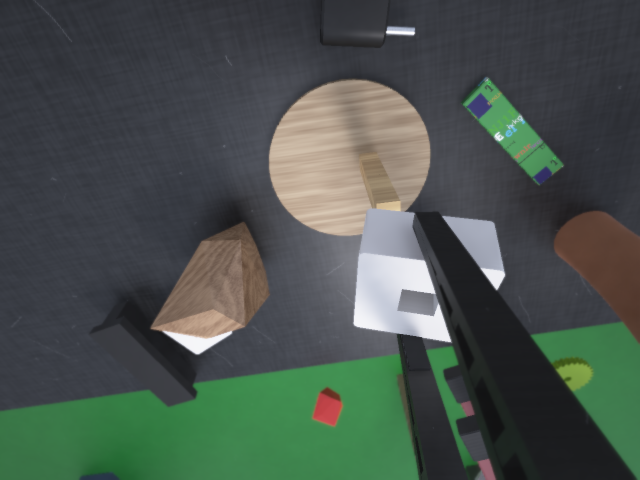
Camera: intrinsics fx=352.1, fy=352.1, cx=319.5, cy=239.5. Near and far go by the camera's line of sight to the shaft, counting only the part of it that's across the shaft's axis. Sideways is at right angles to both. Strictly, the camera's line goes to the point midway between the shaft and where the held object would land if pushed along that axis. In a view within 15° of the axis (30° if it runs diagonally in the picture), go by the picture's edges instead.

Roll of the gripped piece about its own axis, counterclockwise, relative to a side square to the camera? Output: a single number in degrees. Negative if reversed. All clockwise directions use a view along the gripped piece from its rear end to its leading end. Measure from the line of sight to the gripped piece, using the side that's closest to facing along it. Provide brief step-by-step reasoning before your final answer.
Across its leading end, its midline runs from [363, 249] to [477, 263]
Square to the camera, that would run from [363, 254] to [479, 257]
So it's rolled about 9° clockwise
=> -9
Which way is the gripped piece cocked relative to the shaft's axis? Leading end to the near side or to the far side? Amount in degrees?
near side, 6 deg
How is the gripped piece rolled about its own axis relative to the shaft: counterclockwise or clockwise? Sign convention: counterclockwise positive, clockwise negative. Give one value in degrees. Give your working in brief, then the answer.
Across its leading end, its midline runs from [363, 249] to [477, 263]
Matched to the shaft, that would run from [363, 253] to [479, 258]
So it's rolled about 7° clockwise
=> -7
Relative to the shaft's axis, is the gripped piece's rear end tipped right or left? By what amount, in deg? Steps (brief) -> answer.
Leading end at [418, 256]
20 mm back along its center line: [418, 300]
If it were straight, that would be at [435, 291]
The difference has a component of 18.9 px left
At about 3.15 px/mm, that's 18.9 / 3.15 = 6.0 mm
Its rear end leans asin(6.0 / 20) = 17° that way, so its leading end points right
=> left, 17 deg
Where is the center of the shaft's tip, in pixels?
[388, 212]
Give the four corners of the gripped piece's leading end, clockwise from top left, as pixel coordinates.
[366, 207], [496, 221], [462, 297], [360, 282]
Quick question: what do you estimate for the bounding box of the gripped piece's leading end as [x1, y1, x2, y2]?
[360, 207, 496, 297]
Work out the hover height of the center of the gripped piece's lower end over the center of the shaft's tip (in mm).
38.2 mm
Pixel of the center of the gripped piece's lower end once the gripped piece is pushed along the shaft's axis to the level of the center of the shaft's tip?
[397, 208]
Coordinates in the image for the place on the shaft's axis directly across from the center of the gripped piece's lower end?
[407, 260]
